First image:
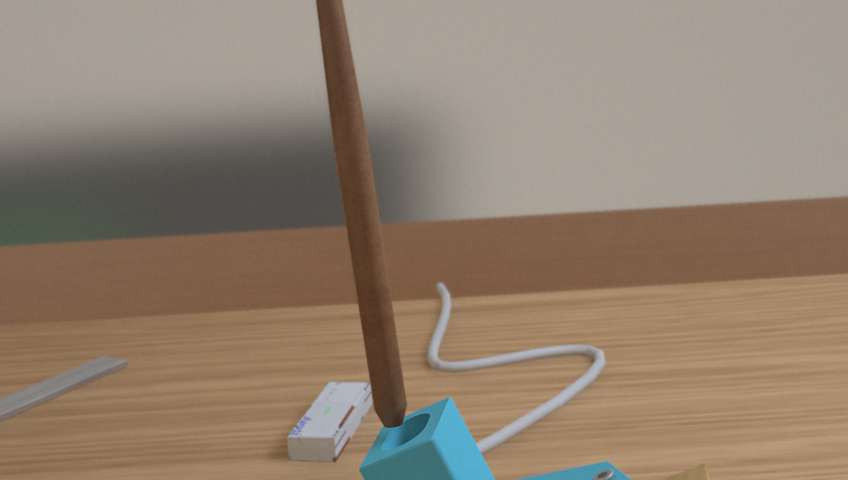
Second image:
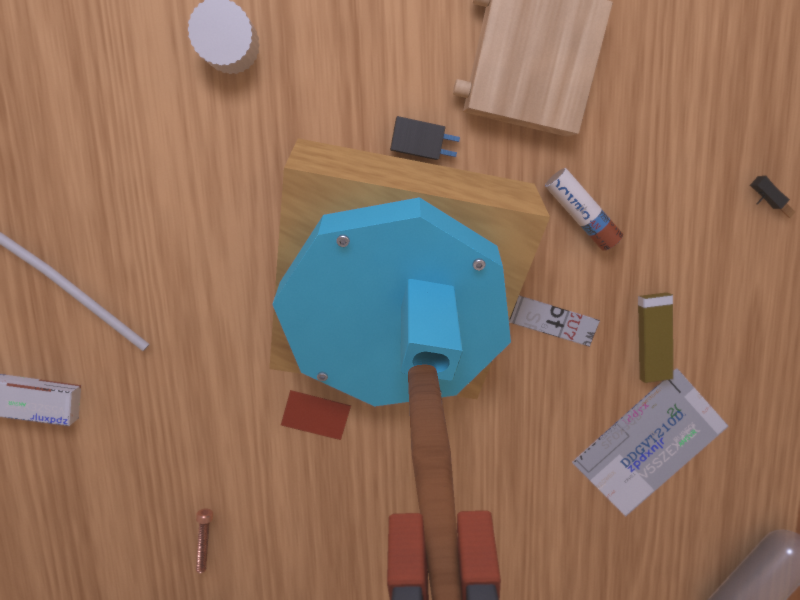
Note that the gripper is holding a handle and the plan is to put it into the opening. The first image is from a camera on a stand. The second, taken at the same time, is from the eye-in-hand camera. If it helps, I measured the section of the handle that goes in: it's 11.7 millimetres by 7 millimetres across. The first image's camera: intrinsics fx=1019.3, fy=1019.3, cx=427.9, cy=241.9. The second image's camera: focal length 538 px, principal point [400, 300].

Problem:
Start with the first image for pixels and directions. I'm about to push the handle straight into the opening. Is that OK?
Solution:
No. Swing the handle's rear end 19 deg left and 5 deg away from the camera, pivoting on its leading end. Roll it 15 deg clockwise, as seen from its rear end. Shift the handle 1.4 mm right and 4.0 mm toward the camera. Then guide it straight in.
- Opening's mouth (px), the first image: [406, 431]
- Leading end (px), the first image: [393, 422]
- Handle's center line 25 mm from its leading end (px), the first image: [375, 308]
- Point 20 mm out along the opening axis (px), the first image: [360, 348]
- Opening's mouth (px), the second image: [431, 362]
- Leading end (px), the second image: [422, 369]
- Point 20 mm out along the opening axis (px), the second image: [433, 398]
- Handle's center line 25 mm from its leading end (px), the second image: [425, 397]
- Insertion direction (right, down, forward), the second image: [0.01, -0.59, 0.81]
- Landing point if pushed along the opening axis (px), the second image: [421, 366]
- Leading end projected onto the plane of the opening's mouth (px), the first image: [397, 430]
